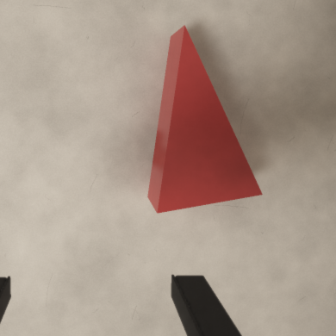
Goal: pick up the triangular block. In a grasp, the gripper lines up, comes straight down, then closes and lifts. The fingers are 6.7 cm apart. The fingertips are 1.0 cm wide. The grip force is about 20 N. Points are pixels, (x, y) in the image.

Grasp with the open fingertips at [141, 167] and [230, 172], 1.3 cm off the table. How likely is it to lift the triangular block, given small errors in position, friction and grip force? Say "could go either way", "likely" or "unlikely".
unlikely
